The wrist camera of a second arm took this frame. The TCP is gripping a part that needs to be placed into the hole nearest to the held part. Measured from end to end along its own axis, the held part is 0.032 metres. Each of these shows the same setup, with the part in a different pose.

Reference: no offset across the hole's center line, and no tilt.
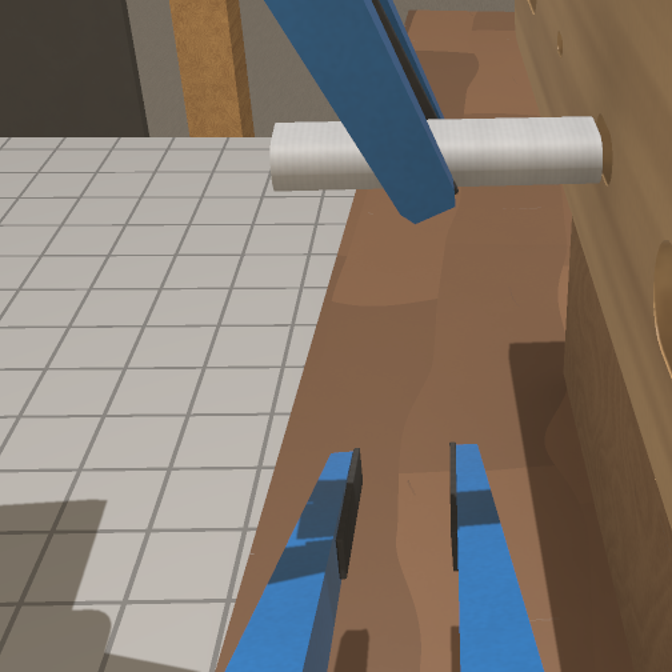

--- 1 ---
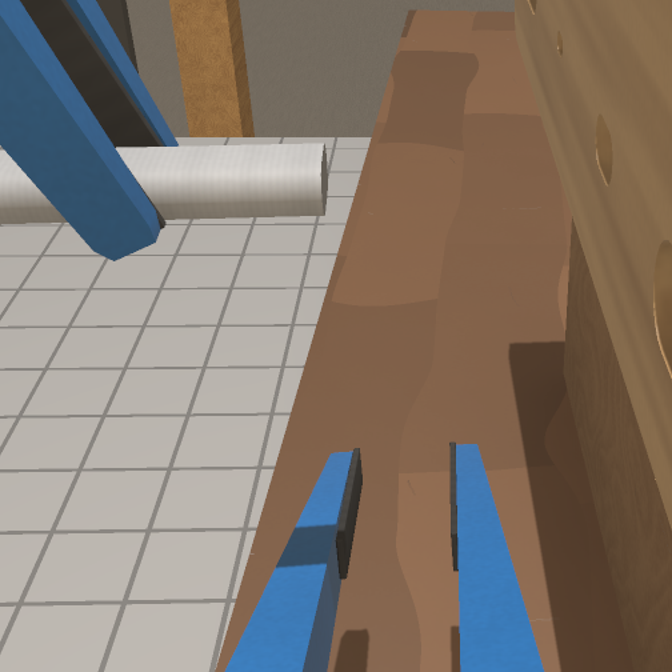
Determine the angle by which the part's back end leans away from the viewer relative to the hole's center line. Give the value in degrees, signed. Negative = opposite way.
0
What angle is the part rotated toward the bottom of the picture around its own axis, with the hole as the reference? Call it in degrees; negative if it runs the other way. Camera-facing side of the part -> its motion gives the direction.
0
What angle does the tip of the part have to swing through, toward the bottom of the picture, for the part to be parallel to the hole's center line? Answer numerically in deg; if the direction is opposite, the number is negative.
0
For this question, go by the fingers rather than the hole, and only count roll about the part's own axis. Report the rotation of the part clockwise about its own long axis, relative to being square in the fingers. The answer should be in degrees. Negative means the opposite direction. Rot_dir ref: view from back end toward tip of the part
0
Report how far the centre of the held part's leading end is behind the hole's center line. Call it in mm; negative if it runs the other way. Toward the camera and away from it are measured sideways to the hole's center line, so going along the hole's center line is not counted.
-5.7
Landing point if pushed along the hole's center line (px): (614, 172)

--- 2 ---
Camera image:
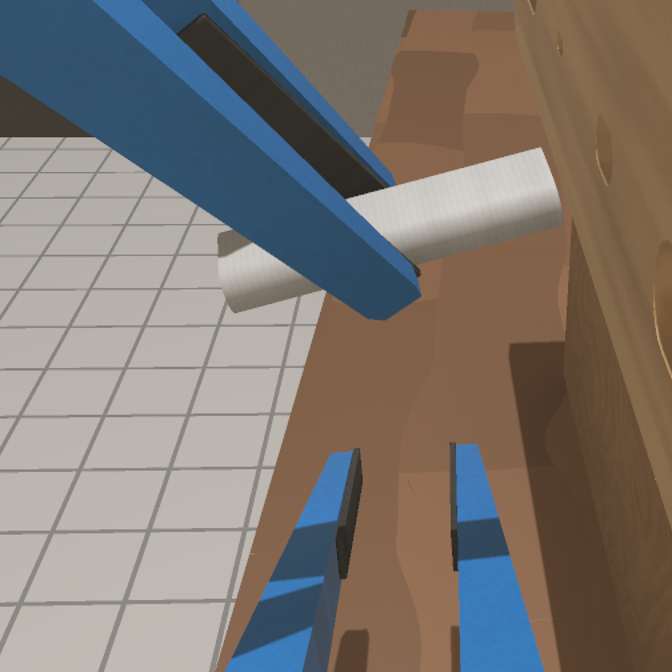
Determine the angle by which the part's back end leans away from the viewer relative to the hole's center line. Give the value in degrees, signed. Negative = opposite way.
2
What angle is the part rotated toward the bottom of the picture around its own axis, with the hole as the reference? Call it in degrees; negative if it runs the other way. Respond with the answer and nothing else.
13
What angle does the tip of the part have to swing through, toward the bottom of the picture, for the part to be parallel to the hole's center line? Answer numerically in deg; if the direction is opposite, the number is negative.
13
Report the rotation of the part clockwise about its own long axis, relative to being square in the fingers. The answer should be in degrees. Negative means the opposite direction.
0
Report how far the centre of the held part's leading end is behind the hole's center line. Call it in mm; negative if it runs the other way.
-6.6
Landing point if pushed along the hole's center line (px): (616, 184)

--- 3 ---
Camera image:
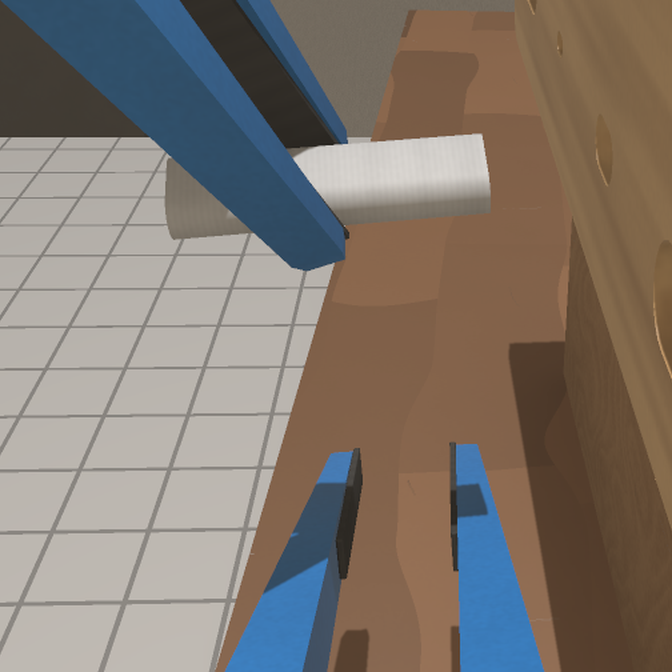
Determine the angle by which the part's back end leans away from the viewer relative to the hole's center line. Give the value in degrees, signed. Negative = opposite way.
-1
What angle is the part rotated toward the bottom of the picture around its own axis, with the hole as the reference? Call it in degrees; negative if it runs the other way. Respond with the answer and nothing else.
24
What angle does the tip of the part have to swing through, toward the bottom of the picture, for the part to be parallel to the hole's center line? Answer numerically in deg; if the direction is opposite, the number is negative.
3
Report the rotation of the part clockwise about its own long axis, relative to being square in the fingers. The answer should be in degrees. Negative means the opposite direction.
3
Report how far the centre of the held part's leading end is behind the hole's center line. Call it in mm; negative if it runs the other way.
3.3
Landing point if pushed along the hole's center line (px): (598, 170)

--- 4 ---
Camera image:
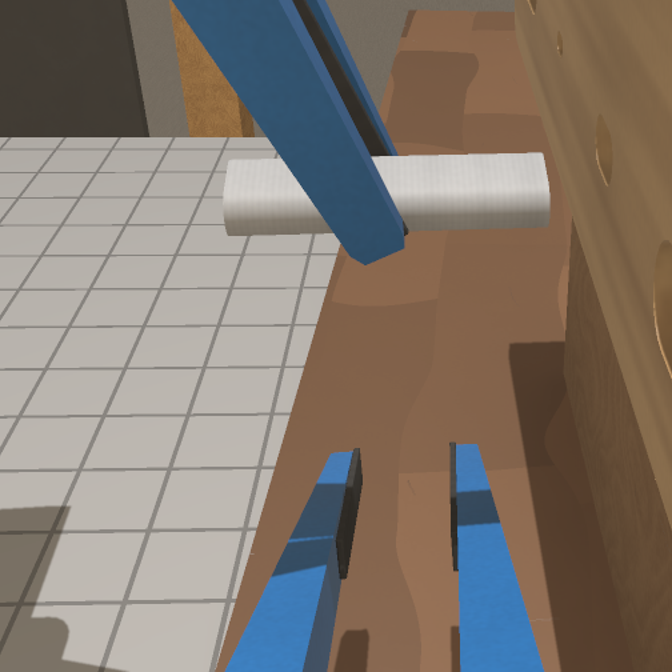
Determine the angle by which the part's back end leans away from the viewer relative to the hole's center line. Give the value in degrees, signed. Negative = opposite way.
0
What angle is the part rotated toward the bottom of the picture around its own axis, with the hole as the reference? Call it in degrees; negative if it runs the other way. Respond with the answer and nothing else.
12
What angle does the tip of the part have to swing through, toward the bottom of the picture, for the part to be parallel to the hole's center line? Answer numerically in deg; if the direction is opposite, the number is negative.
0
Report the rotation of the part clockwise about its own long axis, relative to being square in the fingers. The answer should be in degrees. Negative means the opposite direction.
12
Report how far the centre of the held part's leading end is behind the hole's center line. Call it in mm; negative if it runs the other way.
1.7
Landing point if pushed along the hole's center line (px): (601, 188)

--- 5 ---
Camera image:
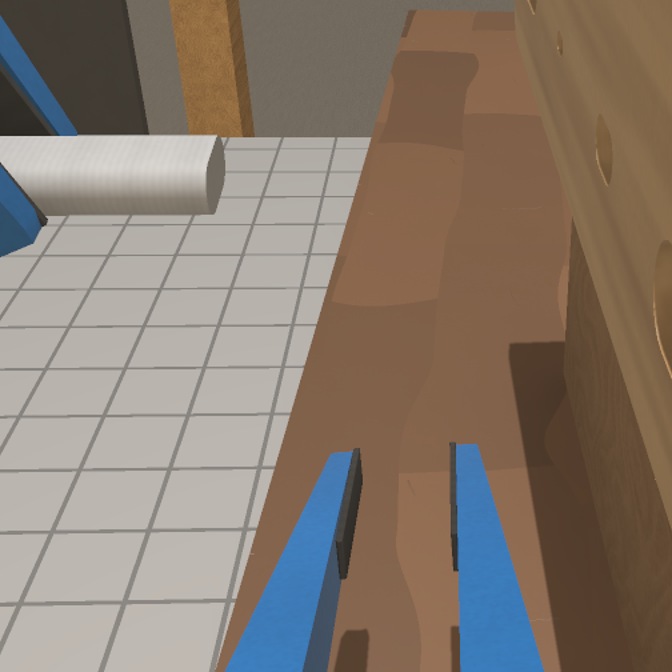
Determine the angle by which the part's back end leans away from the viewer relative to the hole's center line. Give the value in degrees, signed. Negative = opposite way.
2
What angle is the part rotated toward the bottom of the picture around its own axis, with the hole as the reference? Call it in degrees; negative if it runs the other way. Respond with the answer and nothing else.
6
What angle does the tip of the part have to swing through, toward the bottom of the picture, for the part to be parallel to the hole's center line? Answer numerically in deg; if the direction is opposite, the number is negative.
-1
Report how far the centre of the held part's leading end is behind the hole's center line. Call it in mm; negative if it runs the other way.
-8.6
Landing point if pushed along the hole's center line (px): (620, 165)

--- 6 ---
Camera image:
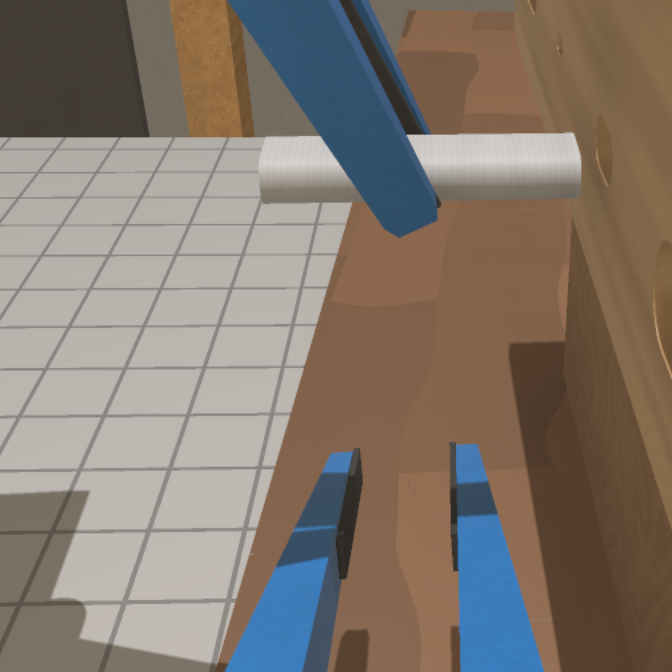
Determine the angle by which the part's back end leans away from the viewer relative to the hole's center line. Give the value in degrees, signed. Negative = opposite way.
1
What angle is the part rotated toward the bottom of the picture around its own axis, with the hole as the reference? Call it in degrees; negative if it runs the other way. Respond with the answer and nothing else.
0
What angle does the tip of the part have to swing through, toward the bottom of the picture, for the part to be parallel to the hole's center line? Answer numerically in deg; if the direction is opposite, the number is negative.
-1
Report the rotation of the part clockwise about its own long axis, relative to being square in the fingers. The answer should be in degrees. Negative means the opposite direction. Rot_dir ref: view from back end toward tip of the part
0
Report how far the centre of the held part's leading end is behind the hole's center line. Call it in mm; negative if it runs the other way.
3.0
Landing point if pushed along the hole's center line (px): (598, 164)
